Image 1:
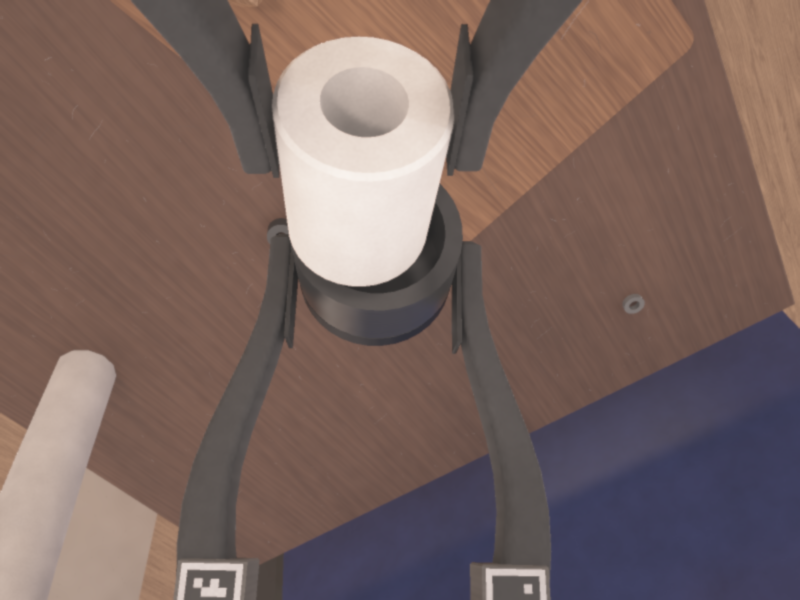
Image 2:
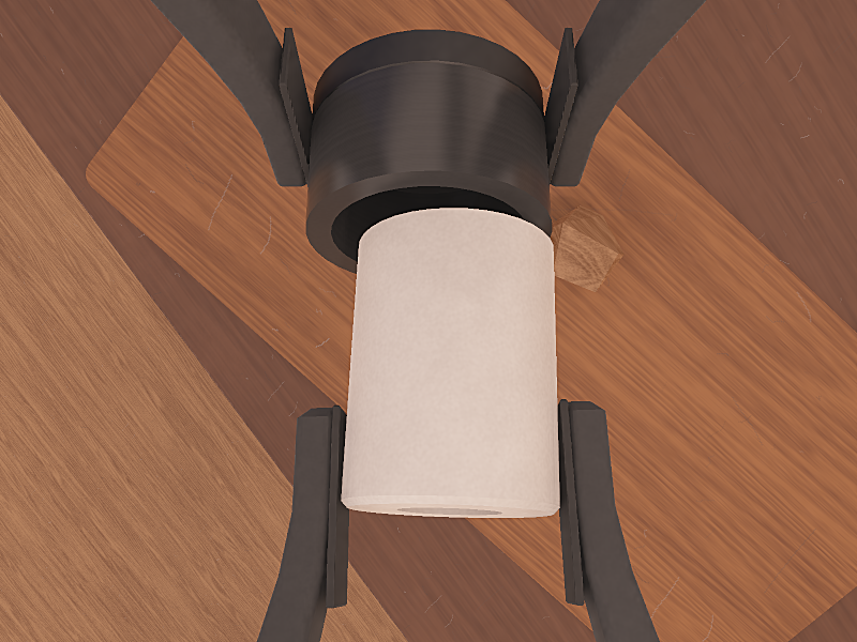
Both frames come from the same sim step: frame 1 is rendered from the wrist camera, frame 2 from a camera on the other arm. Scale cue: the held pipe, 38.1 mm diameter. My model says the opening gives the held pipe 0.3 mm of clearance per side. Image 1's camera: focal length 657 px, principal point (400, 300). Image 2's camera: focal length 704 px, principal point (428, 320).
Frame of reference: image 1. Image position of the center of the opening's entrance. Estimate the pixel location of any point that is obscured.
(377, 230)
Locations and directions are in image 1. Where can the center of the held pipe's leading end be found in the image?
(358, 223)
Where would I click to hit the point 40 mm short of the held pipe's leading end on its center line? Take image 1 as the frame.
(363, 130)
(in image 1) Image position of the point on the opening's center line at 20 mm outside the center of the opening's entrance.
(378, 192)
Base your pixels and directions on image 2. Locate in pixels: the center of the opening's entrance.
(428, 236)
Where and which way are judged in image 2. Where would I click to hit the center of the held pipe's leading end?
(455, 253)
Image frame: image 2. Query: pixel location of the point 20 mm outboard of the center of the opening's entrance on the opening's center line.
(429, 331)
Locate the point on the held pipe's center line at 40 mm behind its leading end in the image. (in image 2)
(450, 458)
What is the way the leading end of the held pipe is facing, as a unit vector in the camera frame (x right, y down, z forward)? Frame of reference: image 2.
[0.03, -0.95, 0.32]
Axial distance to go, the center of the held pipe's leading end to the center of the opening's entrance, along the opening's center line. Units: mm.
4 mm
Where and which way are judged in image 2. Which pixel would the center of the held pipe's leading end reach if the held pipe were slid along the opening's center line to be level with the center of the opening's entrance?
(455, 236)
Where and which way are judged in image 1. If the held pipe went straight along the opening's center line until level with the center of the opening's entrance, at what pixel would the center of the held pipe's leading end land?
(358, 230)
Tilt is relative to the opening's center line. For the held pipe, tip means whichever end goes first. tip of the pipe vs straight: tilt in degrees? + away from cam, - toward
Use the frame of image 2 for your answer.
-2°
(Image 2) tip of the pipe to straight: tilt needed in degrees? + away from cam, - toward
+2°
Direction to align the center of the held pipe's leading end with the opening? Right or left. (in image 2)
Left
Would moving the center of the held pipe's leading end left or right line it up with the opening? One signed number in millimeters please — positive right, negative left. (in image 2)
-5
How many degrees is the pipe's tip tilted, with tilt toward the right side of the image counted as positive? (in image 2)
2°
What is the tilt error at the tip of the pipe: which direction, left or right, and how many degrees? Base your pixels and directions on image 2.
Right, 2°
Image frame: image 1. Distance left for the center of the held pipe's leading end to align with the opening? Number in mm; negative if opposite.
-5
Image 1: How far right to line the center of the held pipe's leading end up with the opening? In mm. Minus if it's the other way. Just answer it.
5
